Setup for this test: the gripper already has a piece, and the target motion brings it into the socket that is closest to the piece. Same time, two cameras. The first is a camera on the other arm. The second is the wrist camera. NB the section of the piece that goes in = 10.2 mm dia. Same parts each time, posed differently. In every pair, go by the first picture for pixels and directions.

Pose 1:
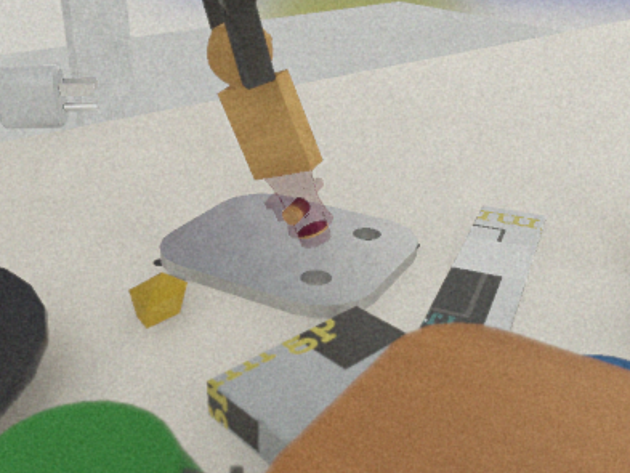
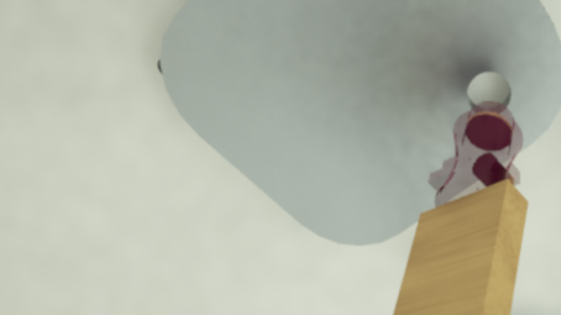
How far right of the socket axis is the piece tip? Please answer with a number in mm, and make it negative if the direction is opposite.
0
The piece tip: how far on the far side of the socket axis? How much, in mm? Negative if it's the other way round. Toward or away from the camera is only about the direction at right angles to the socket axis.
0
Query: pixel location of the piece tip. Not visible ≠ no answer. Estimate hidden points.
(316, 240)
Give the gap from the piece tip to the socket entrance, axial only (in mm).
13

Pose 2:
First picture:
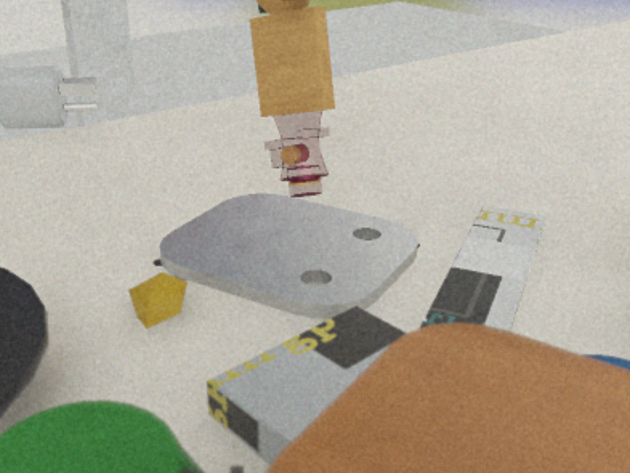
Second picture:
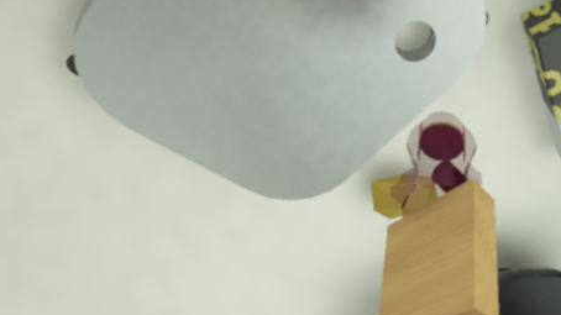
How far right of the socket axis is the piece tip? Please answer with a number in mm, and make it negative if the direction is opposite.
-4
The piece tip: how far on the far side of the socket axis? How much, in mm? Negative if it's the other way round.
0
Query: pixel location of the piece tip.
(306, 194)
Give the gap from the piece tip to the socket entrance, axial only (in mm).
29
